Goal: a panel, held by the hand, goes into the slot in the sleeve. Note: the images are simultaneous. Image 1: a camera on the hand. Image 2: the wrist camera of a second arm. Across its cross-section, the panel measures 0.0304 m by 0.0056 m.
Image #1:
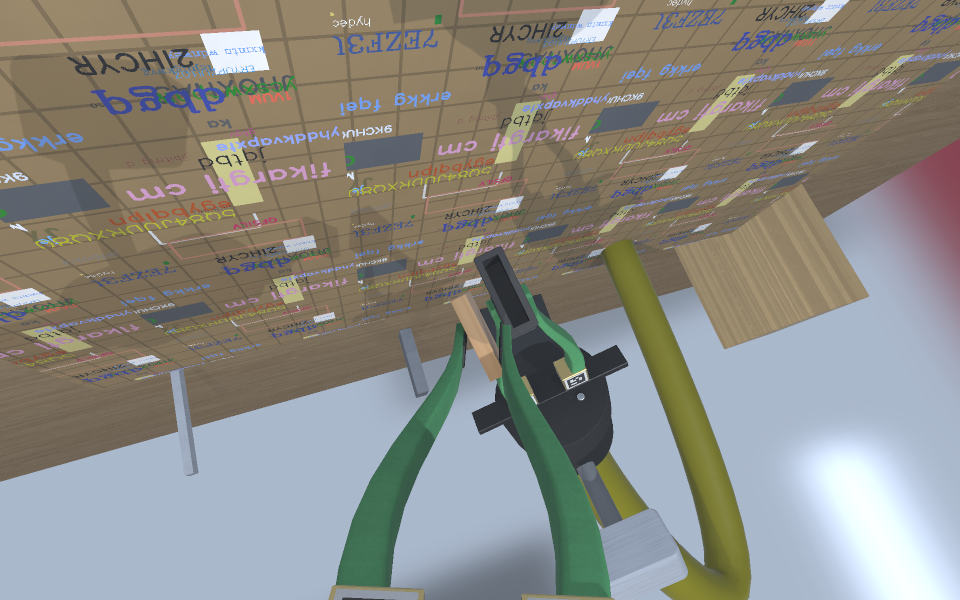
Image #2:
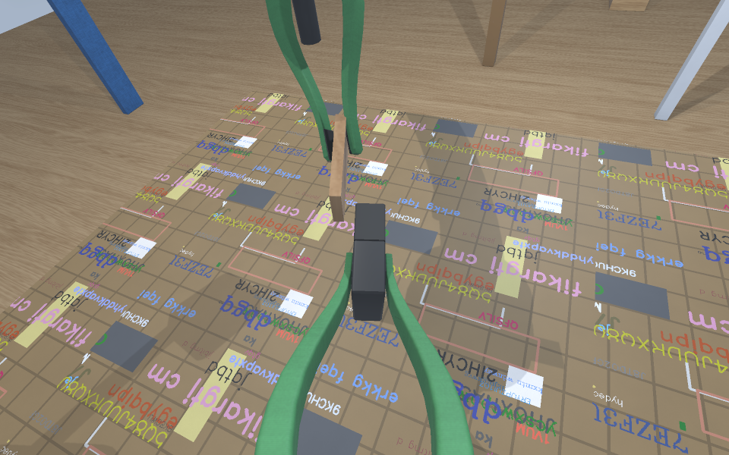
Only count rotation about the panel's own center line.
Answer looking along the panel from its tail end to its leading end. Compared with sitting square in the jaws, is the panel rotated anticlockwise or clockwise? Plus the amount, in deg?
28.7° anticlockwise
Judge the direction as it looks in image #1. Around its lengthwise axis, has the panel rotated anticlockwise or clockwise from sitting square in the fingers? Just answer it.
anticlockwise
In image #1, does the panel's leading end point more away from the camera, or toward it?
away
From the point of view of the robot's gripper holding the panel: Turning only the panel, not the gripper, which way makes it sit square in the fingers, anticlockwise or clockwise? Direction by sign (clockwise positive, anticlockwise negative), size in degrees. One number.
28.7
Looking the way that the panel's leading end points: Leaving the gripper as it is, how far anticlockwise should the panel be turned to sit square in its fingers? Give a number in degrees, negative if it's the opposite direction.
-28.7
